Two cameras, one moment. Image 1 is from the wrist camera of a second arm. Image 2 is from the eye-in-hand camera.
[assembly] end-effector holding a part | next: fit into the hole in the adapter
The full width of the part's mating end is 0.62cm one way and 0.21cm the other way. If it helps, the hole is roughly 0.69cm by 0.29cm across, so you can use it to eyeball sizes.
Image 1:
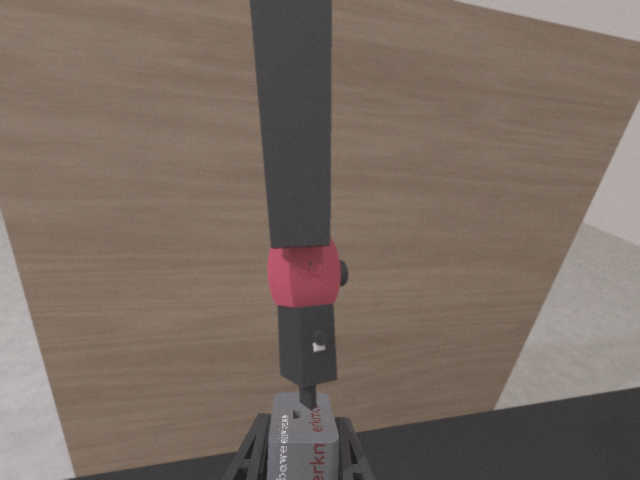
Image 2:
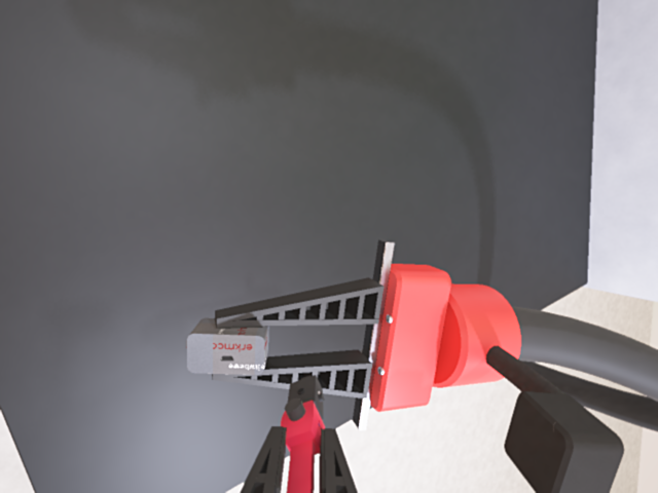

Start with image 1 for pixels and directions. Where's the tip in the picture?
[309, 405]

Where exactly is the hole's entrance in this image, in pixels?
[296, 414]

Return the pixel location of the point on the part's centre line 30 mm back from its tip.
[303, 279]

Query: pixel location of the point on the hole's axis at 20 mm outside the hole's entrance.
[299, 357]

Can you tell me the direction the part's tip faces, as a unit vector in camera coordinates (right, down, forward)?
[0.05, 1.00, -0.08]

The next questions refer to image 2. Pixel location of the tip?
[307, 378]

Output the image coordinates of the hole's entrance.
[227, 358]

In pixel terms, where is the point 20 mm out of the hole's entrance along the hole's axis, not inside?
[217, 379]

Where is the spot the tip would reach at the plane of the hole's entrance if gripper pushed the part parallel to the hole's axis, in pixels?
[306, 358]

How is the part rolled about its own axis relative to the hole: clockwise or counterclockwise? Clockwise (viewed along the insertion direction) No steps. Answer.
Counterclockwise

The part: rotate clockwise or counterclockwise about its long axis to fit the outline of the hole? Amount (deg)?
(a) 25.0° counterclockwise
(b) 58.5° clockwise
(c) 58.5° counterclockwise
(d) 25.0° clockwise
d

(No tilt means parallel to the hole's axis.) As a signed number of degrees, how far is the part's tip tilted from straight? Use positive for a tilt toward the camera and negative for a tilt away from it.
+5.0°

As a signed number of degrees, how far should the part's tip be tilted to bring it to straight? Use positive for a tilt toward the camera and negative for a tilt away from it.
-5.0°

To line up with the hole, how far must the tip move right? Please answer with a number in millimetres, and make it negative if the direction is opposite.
-40

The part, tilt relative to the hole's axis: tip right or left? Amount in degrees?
Right, 1.1°
